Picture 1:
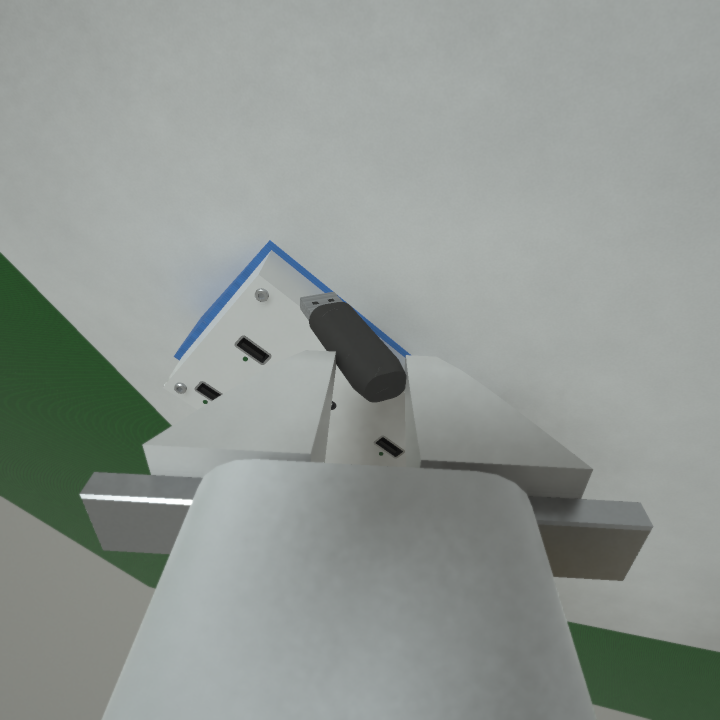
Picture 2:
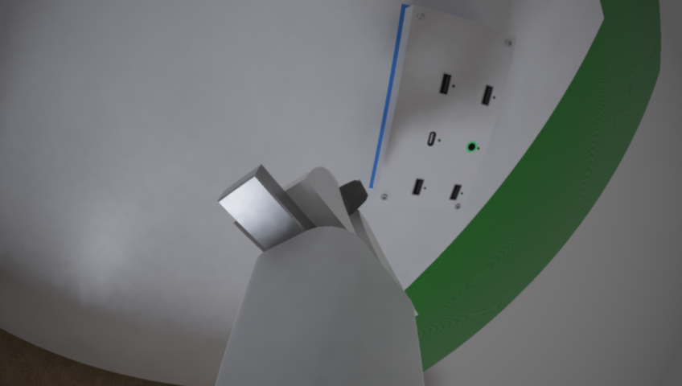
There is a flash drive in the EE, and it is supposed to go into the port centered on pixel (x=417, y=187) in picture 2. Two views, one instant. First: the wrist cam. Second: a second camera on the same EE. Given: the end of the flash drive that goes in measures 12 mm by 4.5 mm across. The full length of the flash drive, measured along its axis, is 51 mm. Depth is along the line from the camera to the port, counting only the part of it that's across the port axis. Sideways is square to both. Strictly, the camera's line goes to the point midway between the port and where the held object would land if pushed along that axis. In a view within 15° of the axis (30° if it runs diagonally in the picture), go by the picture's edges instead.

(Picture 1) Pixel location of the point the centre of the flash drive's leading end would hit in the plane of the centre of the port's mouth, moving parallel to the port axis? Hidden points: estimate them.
(322, 281)
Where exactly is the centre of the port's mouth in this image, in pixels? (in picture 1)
(253, 350)
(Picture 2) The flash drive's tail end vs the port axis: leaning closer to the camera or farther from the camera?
Closer
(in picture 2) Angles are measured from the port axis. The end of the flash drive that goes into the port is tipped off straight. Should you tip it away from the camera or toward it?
toward
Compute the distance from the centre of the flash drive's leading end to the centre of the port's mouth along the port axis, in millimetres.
15
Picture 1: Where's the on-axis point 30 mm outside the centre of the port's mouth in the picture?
(233, 398)
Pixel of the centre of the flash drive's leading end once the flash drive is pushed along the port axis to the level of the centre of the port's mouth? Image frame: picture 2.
(360, 177)
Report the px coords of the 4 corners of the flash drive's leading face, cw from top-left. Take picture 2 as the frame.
(353, 182), (359, 179), (368, 196), (362, 199)
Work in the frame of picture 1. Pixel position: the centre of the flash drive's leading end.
(317, 300)
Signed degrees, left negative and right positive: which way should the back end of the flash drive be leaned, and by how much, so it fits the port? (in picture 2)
+7°
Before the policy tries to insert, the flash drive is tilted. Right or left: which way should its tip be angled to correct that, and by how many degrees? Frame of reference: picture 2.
Left, 7 degrees
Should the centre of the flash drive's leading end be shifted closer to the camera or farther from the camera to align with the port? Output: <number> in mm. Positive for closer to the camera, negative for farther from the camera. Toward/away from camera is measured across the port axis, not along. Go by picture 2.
-17
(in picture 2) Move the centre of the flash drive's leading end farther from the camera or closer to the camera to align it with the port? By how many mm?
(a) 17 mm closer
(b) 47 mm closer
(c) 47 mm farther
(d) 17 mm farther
d
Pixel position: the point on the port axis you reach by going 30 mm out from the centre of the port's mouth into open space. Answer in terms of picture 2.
(427, 212)
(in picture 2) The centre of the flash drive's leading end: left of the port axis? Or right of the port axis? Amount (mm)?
37 mm left
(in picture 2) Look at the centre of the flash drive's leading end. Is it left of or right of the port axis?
Left
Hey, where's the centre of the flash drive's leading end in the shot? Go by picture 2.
(361, 189)
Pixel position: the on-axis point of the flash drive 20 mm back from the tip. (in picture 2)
(354, 194)
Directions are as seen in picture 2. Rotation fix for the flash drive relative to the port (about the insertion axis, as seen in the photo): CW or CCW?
CW
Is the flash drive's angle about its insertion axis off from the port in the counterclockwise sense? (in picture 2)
Yes.
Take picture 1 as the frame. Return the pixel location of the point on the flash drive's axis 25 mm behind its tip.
(346, 337)
